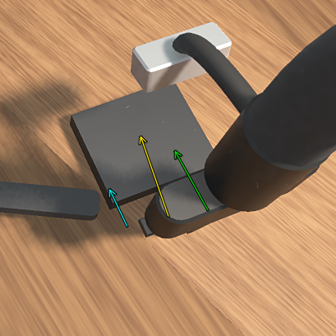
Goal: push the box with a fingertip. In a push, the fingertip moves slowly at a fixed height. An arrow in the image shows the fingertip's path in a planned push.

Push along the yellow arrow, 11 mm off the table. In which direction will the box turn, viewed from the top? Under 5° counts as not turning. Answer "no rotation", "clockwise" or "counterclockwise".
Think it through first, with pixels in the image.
The push goes from (168, 216) to (140, 136).
In the image, it goes mostly up.
The center of mass is at (142, 142).
The push's line passes through the center of mass.
Pushing up, through the center of mass, slides it with almost no turn.
Answer: no rotation
